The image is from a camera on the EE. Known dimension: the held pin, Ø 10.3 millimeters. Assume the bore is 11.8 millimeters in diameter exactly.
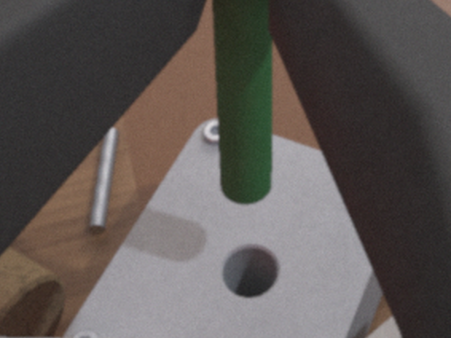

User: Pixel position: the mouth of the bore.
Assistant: (249, 270)
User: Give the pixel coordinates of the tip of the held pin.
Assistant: (246, 184)
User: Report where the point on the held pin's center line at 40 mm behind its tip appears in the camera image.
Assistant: (243, 30)
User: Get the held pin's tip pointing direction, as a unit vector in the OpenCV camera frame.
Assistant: [-0.04, 0.80, 0.59]
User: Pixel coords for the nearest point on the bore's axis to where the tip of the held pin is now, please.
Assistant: (246, 204)
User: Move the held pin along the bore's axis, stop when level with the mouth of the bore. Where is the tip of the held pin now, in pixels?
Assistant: (250, 251)
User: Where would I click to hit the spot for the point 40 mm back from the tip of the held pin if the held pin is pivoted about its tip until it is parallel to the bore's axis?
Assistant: (238, 46)
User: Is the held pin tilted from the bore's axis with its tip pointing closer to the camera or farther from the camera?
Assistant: Closer
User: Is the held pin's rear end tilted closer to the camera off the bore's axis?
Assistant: No
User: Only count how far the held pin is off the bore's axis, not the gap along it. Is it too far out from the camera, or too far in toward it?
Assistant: Too far out from the camera, 4.7 mm.
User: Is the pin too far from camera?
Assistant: Yes
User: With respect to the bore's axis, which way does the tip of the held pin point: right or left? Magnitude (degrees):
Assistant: Left, 1°
